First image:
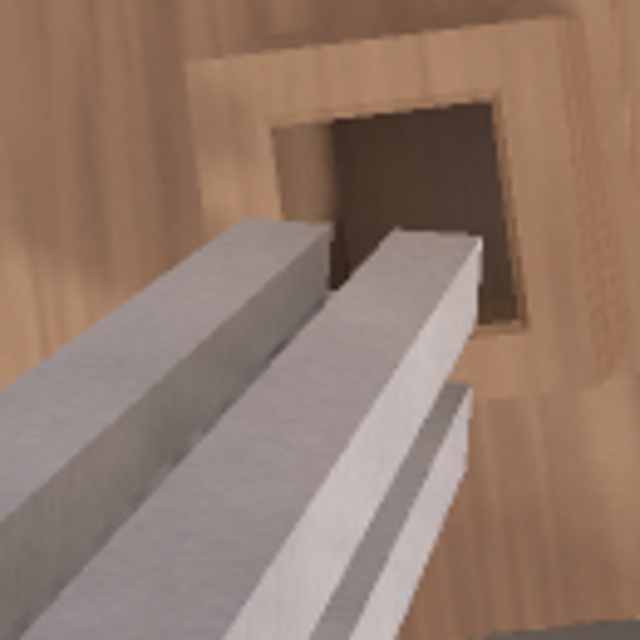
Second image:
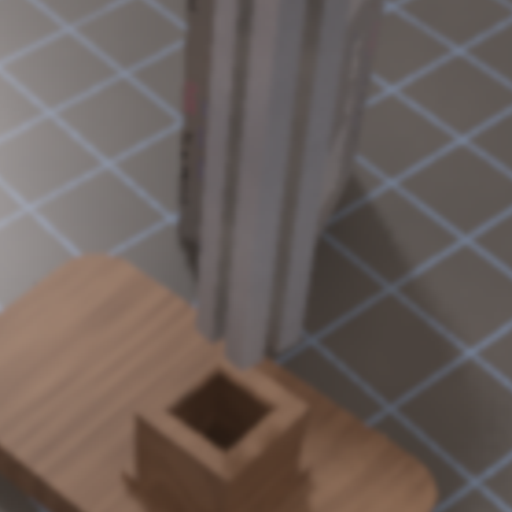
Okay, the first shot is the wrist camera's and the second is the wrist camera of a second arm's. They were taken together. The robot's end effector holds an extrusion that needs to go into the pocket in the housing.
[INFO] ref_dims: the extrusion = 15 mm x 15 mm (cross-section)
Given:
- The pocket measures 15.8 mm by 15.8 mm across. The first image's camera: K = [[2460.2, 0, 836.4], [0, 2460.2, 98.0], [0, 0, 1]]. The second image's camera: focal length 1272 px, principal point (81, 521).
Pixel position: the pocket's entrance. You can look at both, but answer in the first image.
(392, 224)
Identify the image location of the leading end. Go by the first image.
(355, 344)
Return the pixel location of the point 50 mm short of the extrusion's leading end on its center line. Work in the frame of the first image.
(191, 555)
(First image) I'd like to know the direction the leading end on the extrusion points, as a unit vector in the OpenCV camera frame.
[-0.05, -0.08, 1.00]
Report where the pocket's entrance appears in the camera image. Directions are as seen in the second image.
(222, 409)
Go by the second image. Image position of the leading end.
(247, 335)
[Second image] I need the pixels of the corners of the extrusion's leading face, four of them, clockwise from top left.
(195, 328), (253, 300), (299, 341), (240, 372)
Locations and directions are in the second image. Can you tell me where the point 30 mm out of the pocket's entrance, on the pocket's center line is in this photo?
(231, 312)
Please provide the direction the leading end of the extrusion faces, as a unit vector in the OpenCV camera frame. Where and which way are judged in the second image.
[0.02, 0.62, 0.78]
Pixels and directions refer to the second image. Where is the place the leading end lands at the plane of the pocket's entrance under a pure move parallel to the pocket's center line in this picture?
(240, 391)
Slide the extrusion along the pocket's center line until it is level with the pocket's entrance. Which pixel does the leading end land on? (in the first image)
(408, 314)
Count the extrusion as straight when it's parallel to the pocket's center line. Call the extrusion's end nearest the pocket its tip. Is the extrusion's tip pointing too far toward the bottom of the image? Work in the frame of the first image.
No
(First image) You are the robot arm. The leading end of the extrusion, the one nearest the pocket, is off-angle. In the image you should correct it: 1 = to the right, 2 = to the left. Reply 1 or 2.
1
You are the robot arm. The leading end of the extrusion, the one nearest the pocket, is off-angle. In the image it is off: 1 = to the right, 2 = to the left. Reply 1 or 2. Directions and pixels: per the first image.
2
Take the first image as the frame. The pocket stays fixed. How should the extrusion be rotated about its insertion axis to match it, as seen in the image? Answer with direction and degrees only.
counterclockwise 12 degrees
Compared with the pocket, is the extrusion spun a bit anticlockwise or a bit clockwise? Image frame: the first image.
clockwise
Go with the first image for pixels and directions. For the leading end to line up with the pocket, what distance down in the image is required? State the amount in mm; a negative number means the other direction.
-6.4
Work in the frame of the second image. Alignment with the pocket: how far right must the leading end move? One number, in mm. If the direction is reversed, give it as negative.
-3.6
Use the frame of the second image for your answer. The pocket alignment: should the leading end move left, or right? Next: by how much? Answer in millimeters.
Left, 3.6 mm
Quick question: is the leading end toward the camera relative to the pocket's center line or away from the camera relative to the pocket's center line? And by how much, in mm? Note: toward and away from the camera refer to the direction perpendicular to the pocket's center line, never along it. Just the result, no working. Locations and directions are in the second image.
Away, 5.4 mm
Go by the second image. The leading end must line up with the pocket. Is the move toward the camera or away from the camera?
Toward
